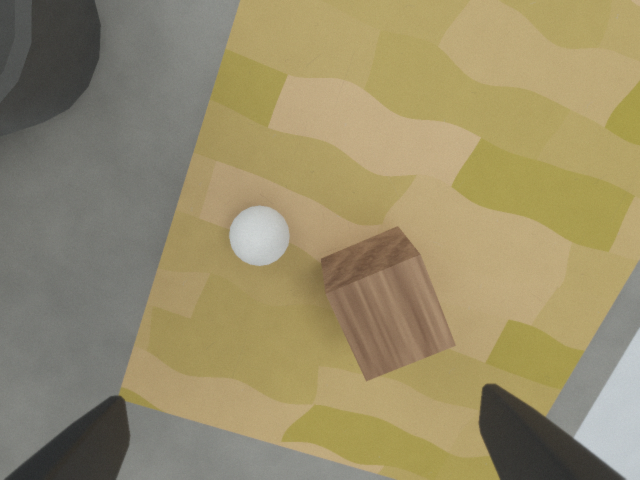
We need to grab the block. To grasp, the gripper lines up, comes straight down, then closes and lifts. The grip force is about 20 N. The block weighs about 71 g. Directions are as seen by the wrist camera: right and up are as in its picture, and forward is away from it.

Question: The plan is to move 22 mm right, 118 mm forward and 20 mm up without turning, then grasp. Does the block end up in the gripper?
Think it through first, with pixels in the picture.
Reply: Open fingertips: (270, 286) and (443, 282)
Their height above the table: 31 mm
Way in: clear.
The fingers overlap it by 20 mm from their tips.
Width at the pads: 54 mm
Once gripped, the pads press on it about 10° from head-on.
Weight: about 71 g
Center of mass: (383, 298), 12 mm horizontally from the middle of where it's gripped
The pads can hold that.
Answer: Yes

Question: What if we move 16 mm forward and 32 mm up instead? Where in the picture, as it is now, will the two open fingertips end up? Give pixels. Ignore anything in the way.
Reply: (152, 281) and (460, 274)

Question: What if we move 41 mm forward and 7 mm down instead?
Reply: (179, 390) and (438, 381)
